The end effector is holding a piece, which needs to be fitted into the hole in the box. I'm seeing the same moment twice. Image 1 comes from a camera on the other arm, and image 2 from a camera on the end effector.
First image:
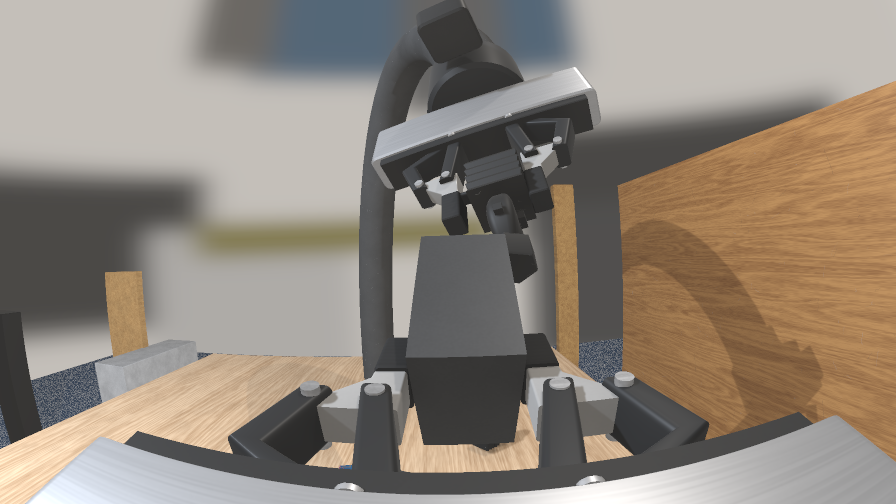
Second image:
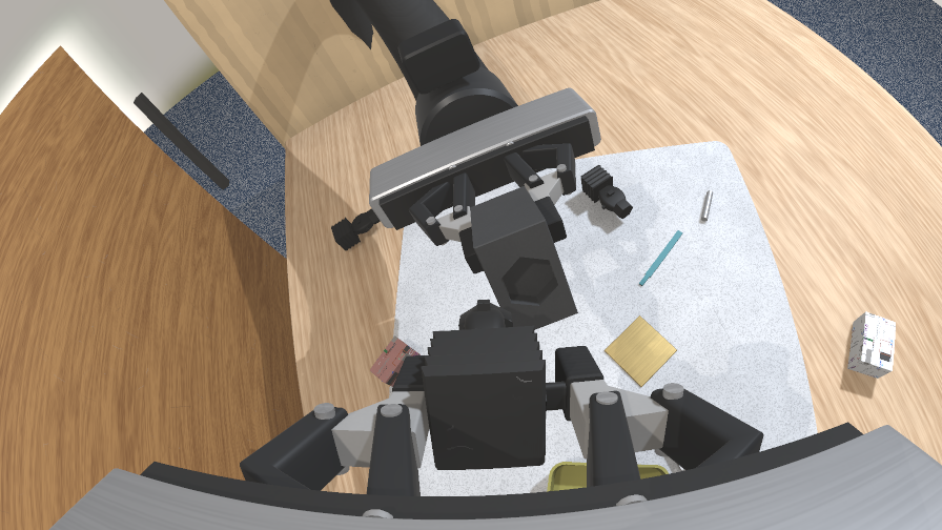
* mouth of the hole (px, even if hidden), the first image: x=463, y=284
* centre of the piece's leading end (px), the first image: x=513, y=269
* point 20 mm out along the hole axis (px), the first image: x=462, y=252
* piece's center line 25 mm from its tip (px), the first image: x=506, y=225
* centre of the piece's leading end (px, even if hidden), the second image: x=486, y=326
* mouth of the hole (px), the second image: x=530, y=282
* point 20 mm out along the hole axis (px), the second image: x=539, y=308
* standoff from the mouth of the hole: 12.7 mm
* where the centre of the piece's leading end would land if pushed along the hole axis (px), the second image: x=484, y=308
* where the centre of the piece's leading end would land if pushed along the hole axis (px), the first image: x=517, y=290

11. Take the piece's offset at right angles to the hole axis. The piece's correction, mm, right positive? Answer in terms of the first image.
-19.3 mm

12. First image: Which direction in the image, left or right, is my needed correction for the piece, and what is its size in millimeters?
Left, 19.3 mm

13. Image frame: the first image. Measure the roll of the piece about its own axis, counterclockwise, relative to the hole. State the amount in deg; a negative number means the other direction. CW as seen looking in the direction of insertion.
-19

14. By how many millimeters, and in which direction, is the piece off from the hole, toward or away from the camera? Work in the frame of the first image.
5.6 mm away from the camera

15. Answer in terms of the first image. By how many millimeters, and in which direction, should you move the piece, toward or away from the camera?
5.6 mm toward the camera

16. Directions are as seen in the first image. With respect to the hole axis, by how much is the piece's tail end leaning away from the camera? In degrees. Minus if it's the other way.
-12

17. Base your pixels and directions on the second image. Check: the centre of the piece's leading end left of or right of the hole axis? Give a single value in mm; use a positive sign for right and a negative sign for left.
-18.9

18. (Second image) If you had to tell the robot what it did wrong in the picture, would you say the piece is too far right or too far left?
I'd say it's too far left.
